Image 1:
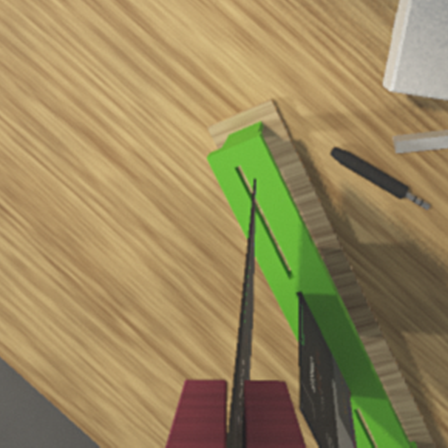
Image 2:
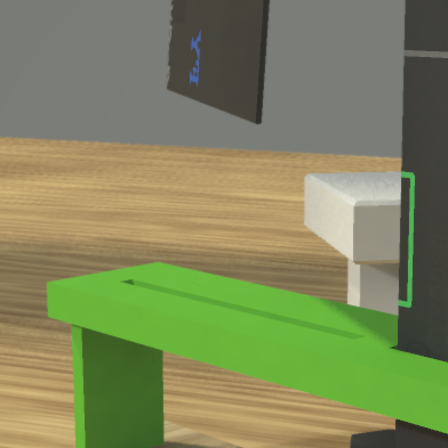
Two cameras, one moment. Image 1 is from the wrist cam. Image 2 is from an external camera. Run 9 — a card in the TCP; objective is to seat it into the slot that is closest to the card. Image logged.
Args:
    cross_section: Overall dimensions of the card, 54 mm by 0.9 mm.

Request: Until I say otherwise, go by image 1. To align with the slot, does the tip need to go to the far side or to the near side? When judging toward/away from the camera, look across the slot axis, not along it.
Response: Far side
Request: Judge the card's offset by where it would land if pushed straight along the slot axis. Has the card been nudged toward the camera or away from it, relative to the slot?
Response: Toward it
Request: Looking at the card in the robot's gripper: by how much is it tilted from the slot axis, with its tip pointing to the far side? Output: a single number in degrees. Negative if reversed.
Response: -1.0
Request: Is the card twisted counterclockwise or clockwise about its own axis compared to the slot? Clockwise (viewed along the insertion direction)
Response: Clockwise
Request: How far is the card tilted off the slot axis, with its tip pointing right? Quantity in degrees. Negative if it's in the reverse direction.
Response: -3.7
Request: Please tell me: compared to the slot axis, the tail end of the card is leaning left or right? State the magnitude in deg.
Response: 3.7° right
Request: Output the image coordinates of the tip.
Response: (253, 250)
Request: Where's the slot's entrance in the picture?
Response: (264, 223)
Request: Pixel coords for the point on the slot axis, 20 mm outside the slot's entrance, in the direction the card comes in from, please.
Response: (260, 250)
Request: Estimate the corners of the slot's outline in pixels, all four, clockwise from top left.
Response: (234, 167), (239, 165), (294, 277), (289, 279)
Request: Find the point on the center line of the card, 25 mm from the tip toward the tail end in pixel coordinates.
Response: (249, 304)
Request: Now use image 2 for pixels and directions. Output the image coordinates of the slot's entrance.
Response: (232, 306)
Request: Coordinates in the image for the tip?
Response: (208, 105)
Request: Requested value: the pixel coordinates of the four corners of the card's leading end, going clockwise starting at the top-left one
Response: (168, 90), (173, 90), (258, 123), (252, 123)
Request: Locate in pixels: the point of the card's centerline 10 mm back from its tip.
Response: (212, 43)
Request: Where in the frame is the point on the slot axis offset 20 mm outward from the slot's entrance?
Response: (232, 185)
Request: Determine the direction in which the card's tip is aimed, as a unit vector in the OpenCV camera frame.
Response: [-0.08, 0.97, 0.21]
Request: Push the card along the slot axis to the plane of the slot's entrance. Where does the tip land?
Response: (210, 296)
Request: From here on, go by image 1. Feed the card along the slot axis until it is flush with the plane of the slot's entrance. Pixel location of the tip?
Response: (261, 205)
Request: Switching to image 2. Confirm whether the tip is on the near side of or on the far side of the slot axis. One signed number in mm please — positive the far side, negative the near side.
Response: 7.2
